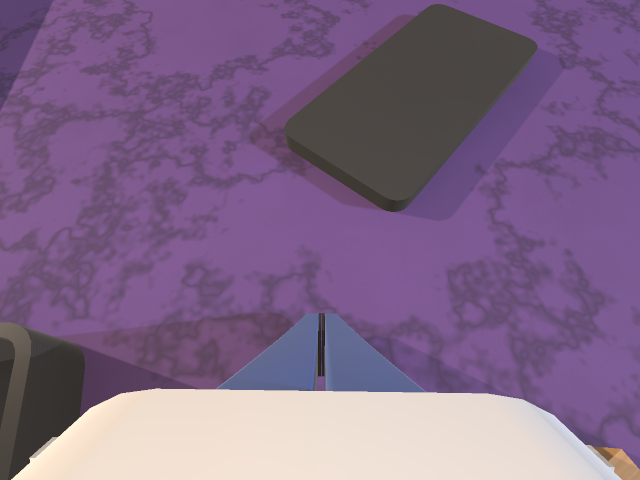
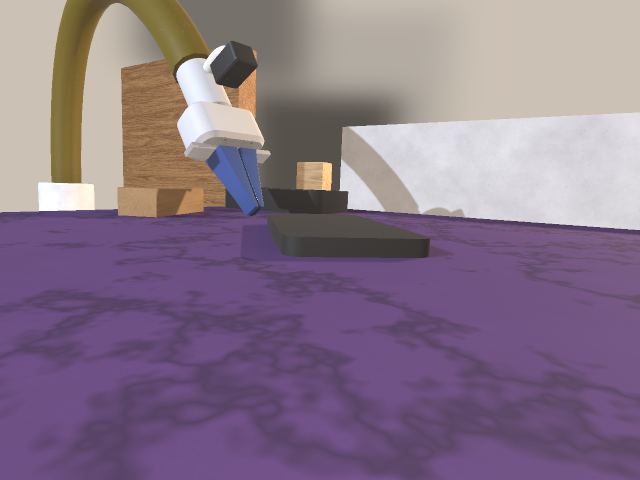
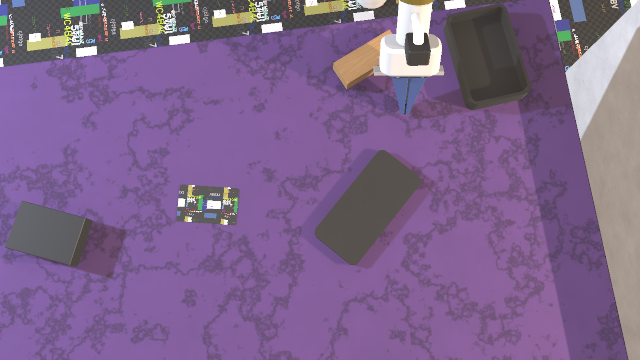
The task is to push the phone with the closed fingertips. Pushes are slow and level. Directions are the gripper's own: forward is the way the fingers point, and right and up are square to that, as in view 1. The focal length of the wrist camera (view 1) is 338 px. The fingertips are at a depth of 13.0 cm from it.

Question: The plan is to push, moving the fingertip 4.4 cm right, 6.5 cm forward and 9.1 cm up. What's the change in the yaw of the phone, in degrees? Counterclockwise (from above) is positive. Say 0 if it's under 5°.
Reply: 0

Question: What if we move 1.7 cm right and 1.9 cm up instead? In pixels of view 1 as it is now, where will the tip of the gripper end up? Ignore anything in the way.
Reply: (365, 286)
